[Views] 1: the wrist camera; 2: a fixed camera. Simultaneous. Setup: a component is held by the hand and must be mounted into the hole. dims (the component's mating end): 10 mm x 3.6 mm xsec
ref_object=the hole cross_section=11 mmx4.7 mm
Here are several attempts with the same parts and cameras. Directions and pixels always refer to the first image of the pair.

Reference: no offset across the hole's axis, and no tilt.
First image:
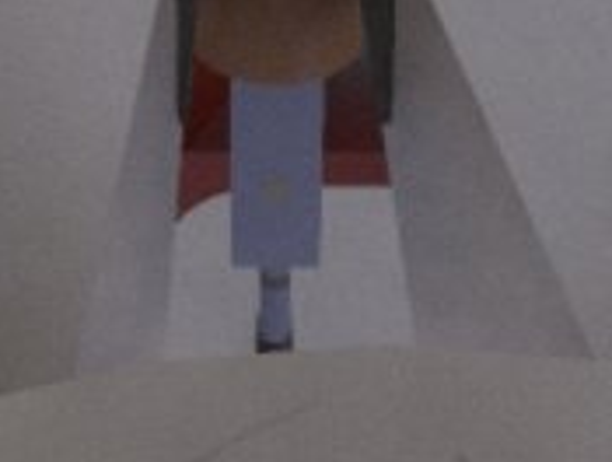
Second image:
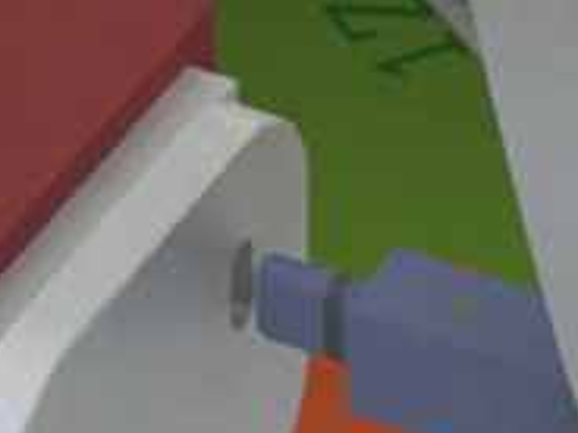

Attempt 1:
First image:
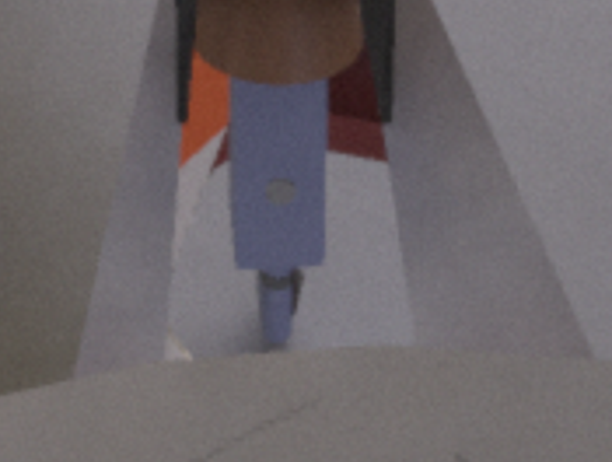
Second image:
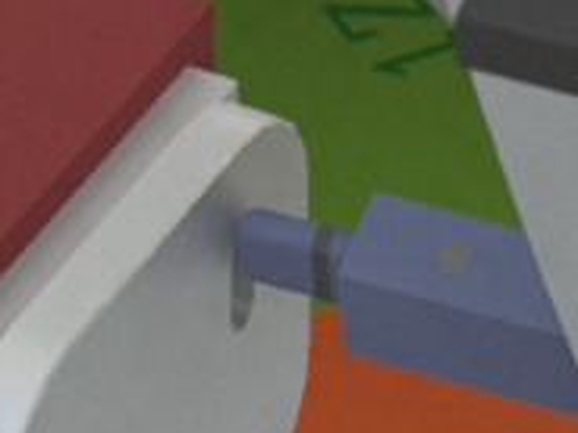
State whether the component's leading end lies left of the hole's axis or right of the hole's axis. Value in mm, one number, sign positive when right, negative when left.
-0.5
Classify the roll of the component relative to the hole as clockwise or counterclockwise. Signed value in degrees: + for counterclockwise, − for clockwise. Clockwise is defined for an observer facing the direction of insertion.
+15
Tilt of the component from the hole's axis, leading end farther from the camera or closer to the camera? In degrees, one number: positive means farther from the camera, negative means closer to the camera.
-2
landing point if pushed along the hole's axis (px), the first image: [274, 322]

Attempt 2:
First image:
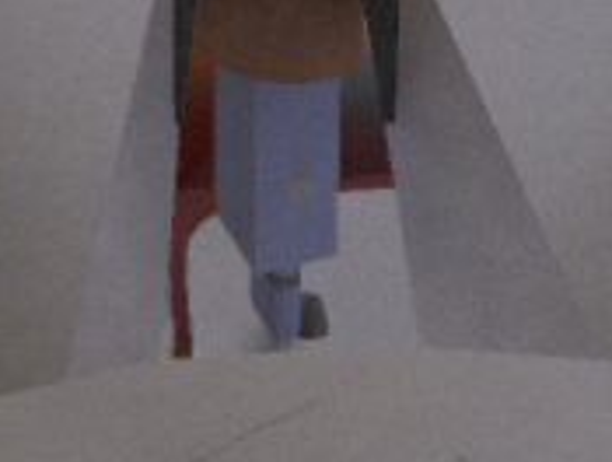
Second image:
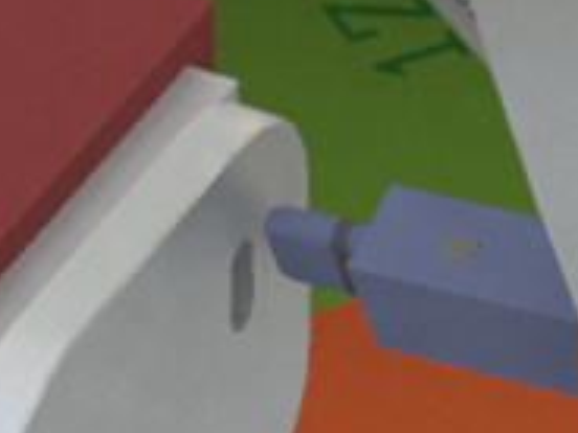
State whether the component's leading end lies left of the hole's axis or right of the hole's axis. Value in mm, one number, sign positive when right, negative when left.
-4.1
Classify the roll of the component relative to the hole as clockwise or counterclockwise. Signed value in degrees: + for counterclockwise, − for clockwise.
+17
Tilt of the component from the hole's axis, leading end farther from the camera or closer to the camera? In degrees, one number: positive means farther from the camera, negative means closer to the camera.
+7
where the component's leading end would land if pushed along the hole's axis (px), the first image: [274, 332]

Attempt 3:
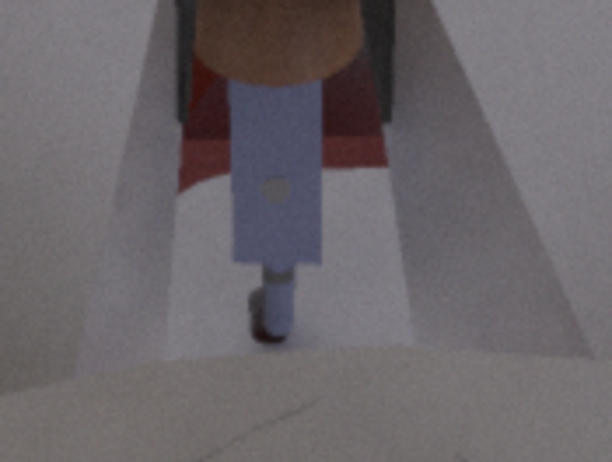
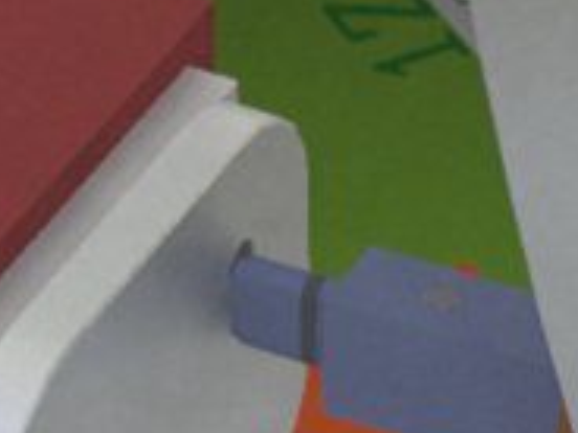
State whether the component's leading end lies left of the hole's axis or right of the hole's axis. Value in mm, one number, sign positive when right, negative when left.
+1.4
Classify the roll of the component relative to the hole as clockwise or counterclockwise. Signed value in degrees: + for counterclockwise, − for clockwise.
-6
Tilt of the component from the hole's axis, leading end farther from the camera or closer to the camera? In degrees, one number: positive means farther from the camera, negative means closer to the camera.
+2
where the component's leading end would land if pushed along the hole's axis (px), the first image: [279, 313]

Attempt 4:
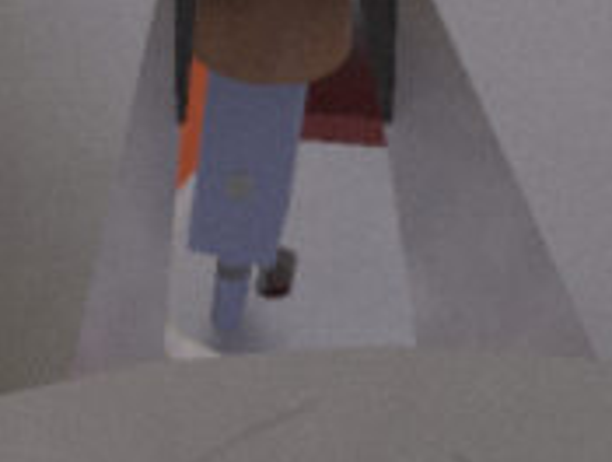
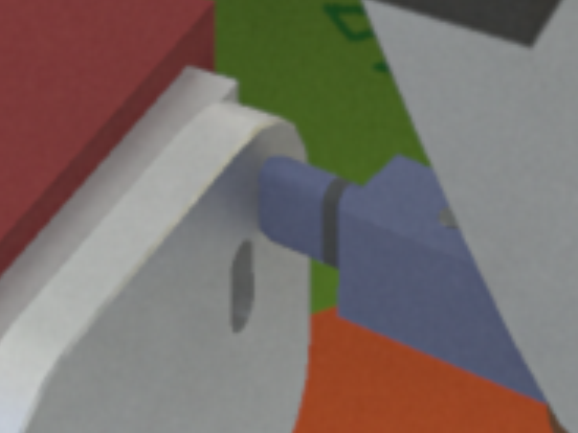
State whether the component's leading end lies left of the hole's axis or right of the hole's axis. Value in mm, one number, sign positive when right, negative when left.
-5.9
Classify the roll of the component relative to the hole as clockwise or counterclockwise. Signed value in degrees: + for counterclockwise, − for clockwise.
-1
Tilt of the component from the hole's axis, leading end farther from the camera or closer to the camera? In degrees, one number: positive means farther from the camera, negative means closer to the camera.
+2
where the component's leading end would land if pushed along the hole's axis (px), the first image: [229, 309]

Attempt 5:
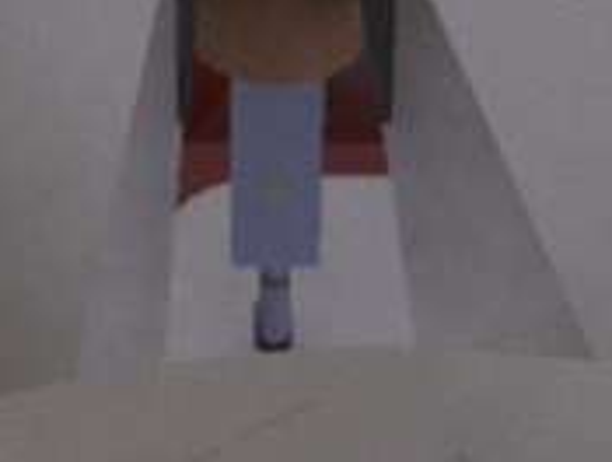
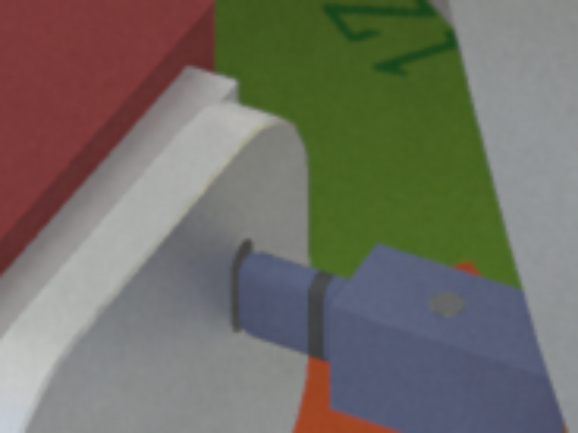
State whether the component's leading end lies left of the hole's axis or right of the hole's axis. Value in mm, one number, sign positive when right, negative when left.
+0.2
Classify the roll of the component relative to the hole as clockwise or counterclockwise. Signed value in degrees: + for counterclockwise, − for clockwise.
0
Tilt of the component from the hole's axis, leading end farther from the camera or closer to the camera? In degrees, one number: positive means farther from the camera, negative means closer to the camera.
0
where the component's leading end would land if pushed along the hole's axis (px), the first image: [274, 322]
